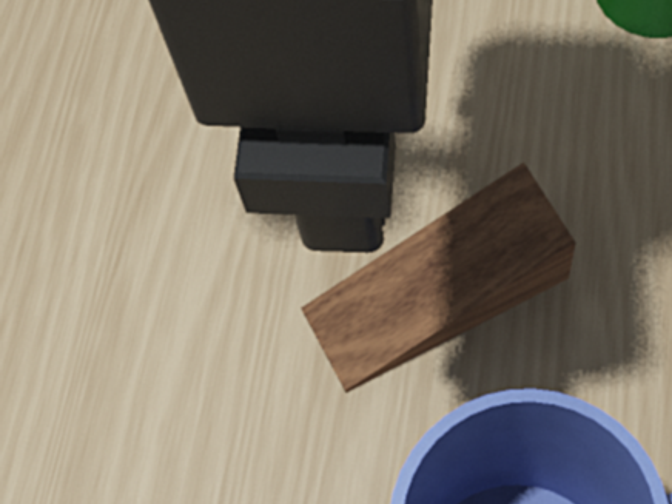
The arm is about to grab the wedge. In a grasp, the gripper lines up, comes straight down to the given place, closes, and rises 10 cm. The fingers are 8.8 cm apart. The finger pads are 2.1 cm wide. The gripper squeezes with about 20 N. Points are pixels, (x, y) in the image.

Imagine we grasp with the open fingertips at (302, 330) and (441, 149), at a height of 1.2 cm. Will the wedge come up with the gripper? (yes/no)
no
